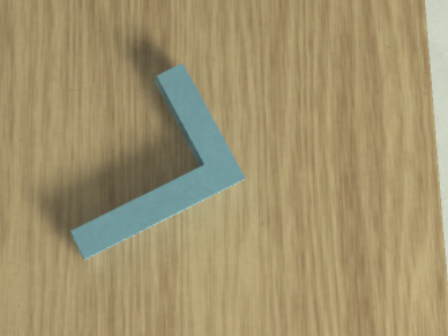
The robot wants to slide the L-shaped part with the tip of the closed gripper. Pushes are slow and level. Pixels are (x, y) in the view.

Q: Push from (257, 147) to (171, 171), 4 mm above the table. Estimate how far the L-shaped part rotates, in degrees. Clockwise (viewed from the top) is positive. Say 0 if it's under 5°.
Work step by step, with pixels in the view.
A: In the view, it goes mostly left.
The center of mass is at (170, 172).
The push's line passes through the center of mass.
Pushing left, through the center of mass, slides it with almost no turn.
Answer: 0
